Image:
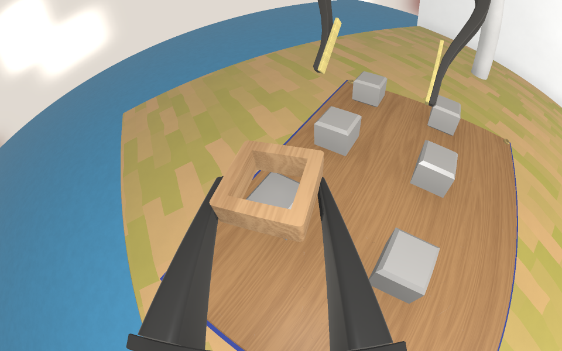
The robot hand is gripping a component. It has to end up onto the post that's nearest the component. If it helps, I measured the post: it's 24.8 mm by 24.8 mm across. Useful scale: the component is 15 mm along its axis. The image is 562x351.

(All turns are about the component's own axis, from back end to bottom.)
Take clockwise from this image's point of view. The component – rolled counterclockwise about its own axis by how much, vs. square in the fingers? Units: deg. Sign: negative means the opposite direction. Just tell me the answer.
-18
